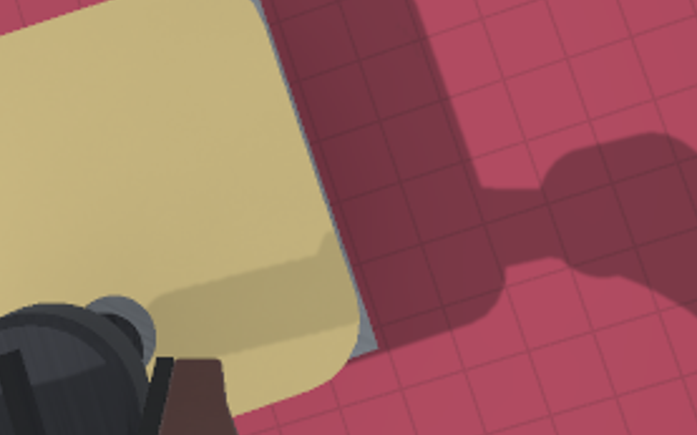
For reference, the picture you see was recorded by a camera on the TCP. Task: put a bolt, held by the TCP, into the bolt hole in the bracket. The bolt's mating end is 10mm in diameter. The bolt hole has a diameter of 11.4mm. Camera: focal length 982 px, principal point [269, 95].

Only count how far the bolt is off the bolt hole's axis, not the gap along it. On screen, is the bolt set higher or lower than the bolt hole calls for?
lower
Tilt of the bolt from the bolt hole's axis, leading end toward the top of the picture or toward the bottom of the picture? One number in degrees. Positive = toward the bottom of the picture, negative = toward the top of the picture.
0
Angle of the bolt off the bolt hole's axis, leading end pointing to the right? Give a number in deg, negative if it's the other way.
0
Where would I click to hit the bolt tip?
[105, 351]
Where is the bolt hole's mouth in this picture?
[113, 338]
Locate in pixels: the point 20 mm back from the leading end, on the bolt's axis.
[73, 382]
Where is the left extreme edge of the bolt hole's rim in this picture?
[70, 338]
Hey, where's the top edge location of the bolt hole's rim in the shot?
[114, 295]
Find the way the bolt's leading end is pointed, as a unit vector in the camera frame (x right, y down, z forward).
[0.00, 0.10, 1.00]
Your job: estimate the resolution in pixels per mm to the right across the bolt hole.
7.6
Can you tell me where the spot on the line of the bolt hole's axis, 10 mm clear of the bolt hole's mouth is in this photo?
[100, 351]
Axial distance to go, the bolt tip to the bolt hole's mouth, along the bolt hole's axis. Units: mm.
Can't tell exactly from nearly end-on: probably 0 to 10 mm. A look from the side would help.
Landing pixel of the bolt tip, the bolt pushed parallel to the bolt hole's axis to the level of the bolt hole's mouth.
[113, 343]
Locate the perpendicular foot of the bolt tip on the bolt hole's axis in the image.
[105, 346]
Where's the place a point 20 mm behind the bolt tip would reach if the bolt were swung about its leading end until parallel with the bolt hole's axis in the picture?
[73, 381]
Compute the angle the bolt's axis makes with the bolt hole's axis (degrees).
0
